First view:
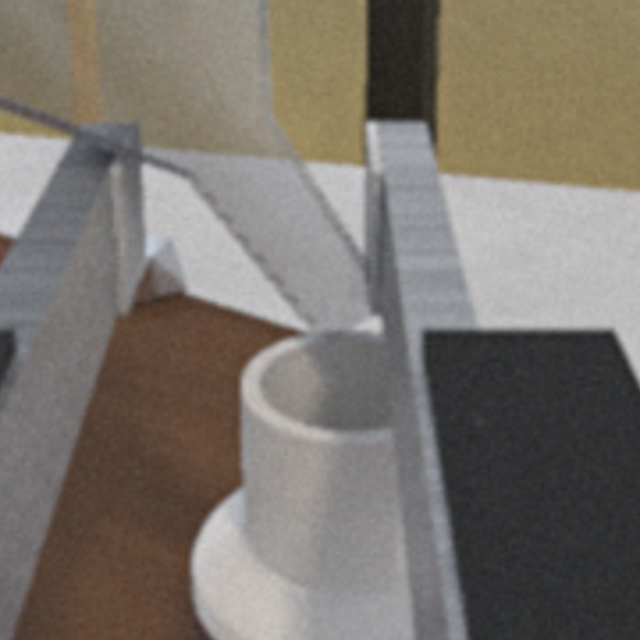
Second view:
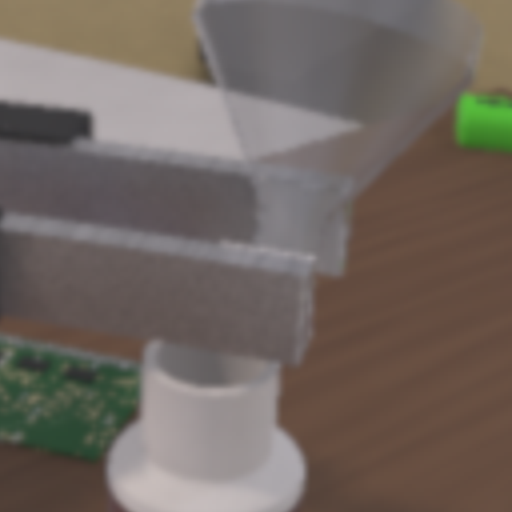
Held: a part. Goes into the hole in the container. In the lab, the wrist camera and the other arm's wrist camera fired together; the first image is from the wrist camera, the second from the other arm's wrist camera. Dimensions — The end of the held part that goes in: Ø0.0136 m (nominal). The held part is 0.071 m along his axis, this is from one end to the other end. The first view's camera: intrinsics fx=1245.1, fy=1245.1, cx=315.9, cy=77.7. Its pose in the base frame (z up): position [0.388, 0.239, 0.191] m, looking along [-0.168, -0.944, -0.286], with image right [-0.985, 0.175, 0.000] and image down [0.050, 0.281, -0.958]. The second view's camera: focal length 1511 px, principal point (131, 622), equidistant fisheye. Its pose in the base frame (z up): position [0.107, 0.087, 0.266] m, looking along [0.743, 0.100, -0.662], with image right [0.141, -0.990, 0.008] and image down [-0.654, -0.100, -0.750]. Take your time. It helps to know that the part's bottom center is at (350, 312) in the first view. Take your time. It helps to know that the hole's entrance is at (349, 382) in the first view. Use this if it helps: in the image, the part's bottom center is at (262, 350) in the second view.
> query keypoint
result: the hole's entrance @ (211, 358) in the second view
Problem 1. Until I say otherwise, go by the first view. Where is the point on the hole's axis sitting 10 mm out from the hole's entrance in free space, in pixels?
(349, 308)

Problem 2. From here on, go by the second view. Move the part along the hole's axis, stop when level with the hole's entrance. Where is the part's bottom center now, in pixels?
(261, 368)

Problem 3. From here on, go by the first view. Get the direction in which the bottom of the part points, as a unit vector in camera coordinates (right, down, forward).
[0.56, 0.80, 0.19]

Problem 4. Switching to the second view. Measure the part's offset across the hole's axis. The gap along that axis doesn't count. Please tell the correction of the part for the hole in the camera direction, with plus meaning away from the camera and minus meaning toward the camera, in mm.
+3 mm

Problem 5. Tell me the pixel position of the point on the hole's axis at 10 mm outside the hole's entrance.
(213, 314)

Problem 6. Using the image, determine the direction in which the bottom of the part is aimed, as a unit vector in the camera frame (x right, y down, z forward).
[-0.23, 0.96, 0.15]

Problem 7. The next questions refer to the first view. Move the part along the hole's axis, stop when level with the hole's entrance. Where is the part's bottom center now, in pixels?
(349, 341)

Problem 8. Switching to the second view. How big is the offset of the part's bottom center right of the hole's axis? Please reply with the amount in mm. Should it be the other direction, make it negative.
10

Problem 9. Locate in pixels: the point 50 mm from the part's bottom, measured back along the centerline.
(320, 102)

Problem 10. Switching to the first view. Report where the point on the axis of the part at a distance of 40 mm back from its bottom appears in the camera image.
(170, 65)

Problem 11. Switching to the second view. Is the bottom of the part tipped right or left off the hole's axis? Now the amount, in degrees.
Left, 10 deg

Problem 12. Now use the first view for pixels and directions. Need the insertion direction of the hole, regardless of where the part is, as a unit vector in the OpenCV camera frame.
[0.00, 0.96, 0.29]

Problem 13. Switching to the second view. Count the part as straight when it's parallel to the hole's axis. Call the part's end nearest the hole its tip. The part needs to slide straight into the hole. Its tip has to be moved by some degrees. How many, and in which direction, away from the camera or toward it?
33 degrees, away from the camera.

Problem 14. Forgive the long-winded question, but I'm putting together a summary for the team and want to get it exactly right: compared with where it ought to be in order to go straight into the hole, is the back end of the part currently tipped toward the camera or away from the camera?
Away

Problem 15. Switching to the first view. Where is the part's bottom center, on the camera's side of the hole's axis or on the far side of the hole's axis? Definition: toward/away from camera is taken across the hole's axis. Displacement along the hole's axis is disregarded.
Far side

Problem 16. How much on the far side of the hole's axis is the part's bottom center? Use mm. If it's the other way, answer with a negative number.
10
